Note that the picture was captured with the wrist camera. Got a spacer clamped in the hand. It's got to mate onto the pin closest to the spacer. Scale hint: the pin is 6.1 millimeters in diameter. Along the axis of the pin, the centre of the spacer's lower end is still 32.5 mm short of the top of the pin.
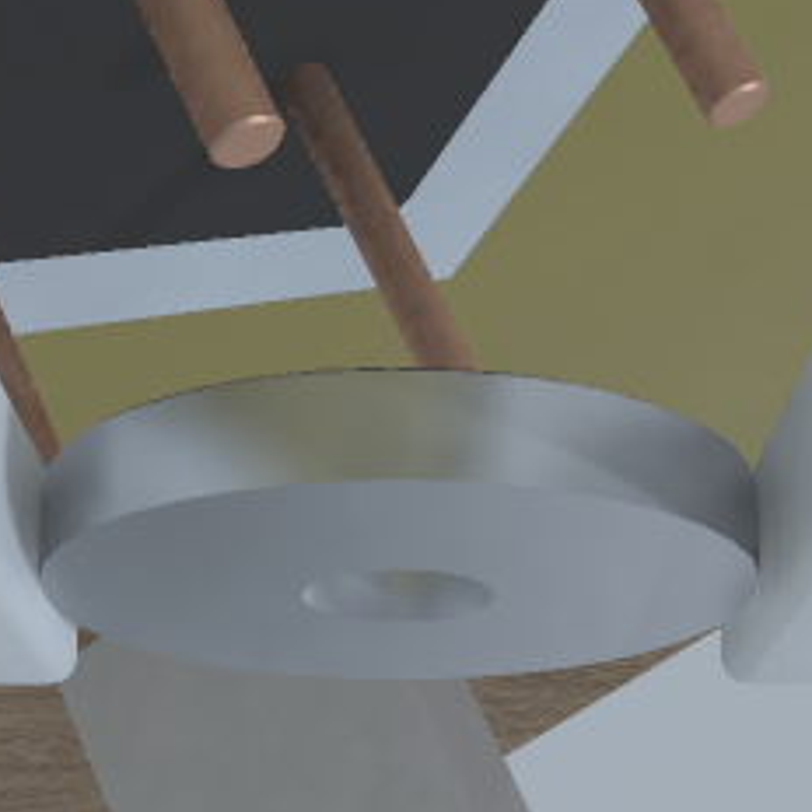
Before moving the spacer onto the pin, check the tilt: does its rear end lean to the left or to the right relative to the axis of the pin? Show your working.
Leading end at x=399, y=500
10 mm back along its center line: x=399, y=645
If it were straight, that would be at x=462, y=630
The difference has a component of 63.1 px to the left
At about 15.27 px/mm, that's 63.1 / 15.27 = 4.1 mm
Its rear end leans asin(4.1 / 10) = 24° that way, so its leading end points to the right
Final answer: left
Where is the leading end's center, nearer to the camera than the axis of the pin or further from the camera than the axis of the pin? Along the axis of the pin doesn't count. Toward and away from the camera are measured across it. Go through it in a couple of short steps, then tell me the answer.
Leading end at x=399, y=500, pin at x=249, y=145
Gap along the axis ≈ 32.5 mm
Pushed straight on, it lands at x=212, y=114
Its miss has a component of 44.7 px nearer to the camera
Scale that way ≈ 7.29 px/mm
Offset = 44.7 / 7.29 = 6.1 mm
Final answer: nearer
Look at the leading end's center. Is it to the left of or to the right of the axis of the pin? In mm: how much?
1.4 mm left
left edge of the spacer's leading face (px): x=63, y=517
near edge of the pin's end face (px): x=240, y=125
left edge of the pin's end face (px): x=213, y=163
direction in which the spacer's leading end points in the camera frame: [0.00, -0.97, 0.26]
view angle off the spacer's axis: 71°
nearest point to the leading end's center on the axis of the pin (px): x=430, y=517
